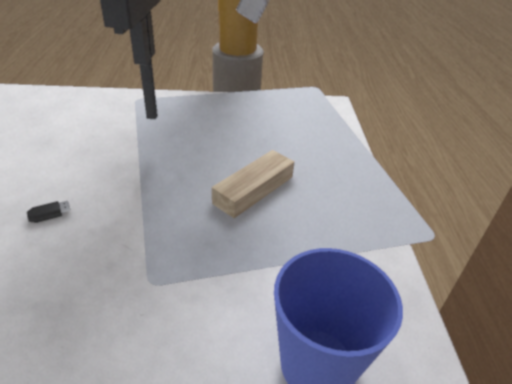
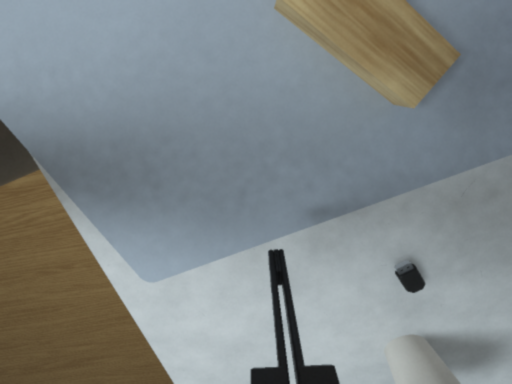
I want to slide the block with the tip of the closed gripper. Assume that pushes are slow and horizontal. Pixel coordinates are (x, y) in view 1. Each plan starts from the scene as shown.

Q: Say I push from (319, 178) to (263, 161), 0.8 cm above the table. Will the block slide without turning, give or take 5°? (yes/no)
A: no

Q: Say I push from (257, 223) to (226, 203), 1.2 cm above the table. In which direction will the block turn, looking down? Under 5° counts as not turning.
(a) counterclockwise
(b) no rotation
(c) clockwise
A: c

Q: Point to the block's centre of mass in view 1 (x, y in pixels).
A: (254, 181)

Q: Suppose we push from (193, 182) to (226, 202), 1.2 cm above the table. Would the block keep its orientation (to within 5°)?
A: No.

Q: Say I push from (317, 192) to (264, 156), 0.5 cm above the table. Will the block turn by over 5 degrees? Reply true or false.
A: true

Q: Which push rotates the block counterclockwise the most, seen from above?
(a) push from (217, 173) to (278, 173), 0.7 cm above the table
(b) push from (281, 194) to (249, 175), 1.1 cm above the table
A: (b)

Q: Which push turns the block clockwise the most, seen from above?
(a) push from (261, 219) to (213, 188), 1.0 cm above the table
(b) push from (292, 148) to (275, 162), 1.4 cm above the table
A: (a)

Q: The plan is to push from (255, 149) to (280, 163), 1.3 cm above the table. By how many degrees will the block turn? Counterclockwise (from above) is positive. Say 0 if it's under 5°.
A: -18

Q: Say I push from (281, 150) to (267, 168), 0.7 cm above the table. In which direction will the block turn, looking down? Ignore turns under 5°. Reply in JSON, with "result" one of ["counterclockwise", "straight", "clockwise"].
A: {"result": "straight"}

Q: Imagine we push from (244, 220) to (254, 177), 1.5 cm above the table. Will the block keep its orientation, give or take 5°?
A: No.

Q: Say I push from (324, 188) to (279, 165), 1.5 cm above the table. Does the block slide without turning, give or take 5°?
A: No.
